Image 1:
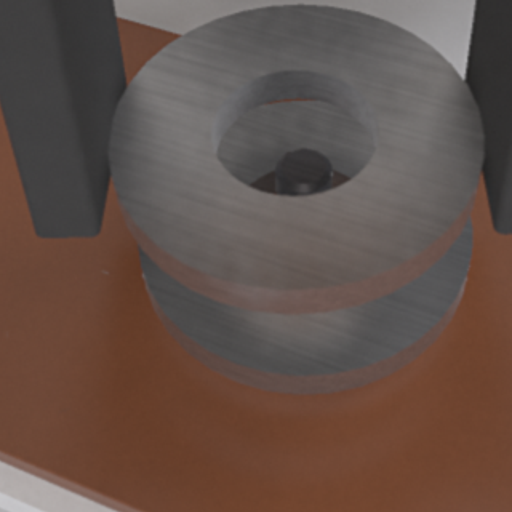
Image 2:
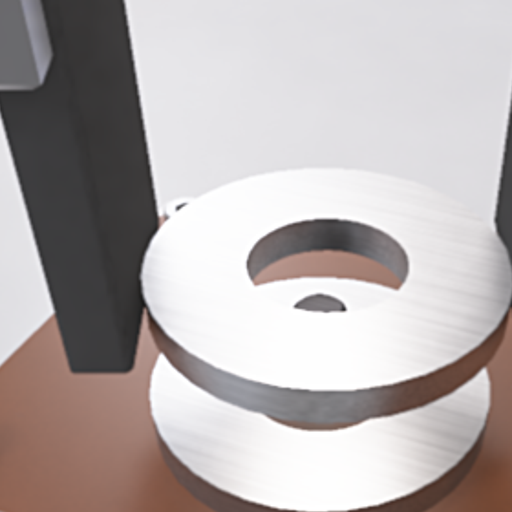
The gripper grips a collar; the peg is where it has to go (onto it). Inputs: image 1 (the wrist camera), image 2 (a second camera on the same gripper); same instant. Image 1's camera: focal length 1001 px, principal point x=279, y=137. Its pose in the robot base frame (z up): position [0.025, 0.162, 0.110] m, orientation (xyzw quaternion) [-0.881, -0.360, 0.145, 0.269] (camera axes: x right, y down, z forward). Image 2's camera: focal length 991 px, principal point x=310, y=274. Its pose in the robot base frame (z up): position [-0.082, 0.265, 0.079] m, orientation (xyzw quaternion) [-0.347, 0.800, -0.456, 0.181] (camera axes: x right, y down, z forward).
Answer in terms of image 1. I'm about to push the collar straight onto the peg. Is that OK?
Yes. It's lined up and straight, so push it straight on.
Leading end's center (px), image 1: x=296, y=158
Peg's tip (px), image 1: x=303, y=166
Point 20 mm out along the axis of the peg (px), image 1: x=302, y=28
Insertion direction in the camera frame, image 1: [0.03, 0.65, 0.76]
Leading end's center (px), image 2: x=327, y=297
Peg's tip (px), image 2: x=319, y=306
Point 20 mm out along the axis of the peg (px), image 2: x=318, y=140
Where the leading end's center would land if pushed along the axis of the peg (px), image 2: x=327, y=306
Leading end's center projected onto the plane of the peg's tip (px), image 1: x=296, y=165
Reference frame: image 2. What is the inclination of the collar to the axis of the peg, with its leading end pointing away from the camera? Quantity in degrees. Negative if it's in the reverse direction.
0
